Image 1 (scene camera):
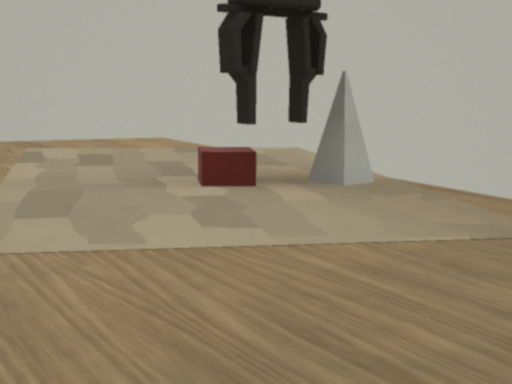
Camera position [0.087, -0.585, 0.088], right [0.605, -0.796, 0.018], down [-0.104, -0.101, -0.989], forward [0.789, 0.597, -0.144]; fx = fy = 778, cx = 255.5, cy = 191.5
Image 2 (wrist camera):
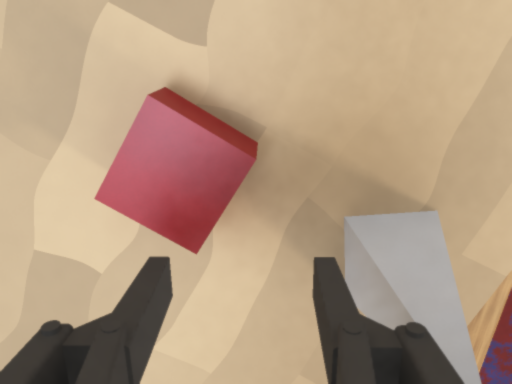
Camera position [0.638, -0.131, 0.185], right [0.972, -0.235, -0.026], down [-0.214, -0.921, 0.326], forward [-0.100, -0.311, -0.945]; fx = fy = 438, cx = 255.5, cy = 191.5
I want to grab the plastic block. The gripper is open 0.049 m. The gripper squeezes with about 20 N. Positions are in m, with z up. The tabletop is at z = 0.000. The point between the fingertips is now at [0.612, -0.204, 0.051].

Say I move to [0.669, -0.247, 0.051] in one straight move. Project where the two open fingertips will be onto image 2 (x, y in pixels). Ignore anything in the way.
[354, 347] and [491, 348]

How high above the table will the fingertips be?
0.051 m

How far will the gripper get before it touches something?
About 0.018 m
